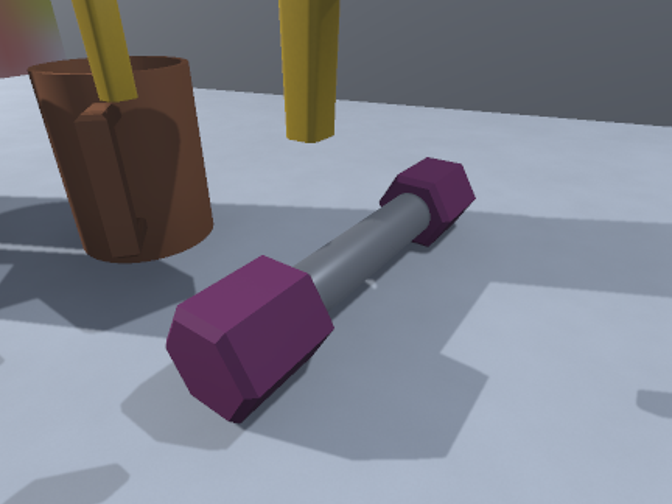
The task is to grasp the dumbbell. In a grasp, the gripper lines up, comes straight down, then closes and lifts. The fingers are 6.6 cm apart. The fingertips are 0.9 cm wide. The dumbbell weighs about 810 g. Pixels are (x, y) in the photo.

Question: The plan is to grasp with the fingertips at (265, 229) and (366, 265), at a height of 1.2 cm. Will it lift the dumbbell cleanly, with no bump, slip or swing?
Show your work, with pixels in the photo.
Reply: Way in: a finger hits the dumbbell at (370, 229).
Answer: No
